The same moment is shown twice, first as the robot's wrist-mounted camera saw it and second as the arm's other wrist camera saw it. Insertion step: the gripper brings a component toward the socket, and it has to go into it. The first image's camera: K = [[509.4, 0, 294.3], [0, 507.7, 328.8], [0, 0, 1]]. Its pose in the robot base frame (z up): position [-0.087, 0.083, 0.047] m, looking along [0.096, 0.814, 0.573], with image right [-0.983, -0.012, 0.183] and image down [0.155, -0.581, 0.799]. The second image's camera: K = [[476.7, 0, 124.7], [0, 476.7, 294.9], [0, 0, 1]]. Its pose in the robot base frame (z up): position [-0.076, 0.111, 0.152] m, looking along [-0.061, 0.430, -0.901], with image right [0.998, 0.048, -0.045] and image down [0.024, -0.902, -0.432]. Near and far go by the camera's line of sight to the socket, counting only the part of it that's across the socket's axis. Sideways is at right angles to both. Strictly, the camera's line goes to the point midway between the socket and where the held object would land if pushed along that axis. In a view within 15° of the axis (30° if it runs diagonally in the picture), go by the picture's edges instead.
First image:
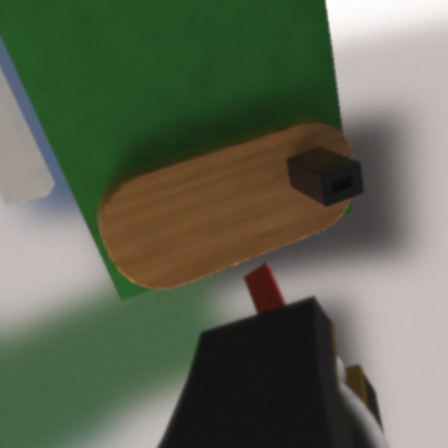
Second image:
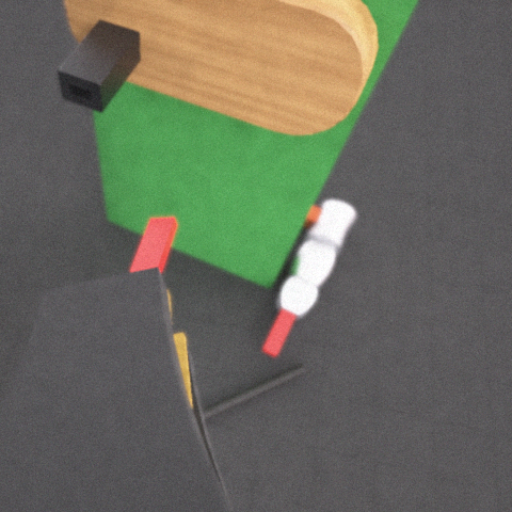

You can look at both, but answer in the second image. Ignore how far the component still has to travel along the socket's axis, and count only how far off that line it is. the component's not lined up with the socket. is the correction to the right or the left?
to the left
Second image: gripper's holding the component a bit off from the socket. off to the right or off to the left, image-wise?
to the right
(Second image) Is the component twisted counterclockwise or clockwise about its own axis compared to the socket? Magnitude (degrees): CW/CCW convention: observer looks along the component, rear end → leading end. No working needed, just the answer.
Counterclockwise, 22°
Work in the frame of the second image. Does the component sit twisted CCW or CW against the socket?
It sits twisted 22° CCW.
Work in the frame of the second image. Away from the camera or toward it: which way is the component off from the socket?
toward
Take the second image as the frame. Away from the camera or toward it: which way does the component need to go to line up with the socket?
away
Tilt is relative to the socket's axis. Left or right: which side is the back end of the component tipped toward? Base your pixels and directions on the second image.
Right
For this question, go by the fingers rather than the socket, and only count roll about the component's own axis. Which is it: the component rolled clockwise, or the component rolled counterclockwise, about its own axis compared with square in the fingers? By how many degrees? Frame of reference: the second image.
Counterclockwise, 3°
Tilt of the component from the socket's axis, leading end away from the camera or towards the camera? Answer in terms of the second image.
Away
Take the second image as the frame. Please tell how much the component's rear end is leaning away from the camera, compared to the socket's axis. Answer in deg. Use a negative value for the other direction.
-13
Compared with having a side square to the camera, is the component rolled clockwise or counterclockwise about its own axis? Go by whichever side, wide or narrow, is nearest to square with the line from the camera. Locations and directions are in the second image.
Counterclockwise
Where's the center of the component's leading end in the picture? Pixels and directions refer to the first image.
(257,272)
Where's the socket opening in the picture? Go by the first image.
(342,184)
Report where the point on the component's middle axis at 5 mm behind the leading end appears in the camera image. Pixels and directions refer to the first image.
(264,290)
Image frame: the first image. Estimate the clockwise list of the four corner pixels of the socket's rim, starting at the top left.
(331,182), (352,175), (353,185), (333,193)
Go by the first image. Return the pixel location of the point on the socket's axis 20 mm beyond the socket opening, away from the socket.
(399,211)
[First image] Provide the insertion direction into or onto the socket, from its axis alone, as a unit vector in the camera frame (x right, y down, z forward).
[-0.43, -0.46, 0.78]
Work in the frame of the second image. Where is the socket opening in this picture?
(80,92)
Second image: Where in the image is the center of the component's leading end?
(164,221)
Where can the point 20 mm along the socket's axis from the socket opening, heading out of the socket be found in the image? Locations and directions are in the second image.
(25,163)
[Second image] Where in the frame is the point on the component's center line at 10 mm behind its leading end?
(147,266)
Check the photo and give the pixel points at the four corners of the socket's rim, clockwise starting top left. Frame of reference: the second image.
(68,83), (90,91), (91,100), (70,93)
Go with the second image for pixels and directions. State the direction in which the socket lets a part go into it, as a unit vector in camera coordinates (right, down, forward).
[0.47, -0.81, 0.36]
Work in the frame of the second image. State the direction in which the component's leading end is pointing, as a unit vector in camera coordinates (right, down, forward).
[0.30, -0.79, 0.54]
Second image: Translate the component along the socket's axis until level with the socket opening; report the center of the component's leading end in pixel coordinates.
(213,136)
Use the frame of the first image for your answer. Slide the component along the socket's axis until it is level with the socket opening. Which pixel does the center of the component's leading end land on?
(217,233)
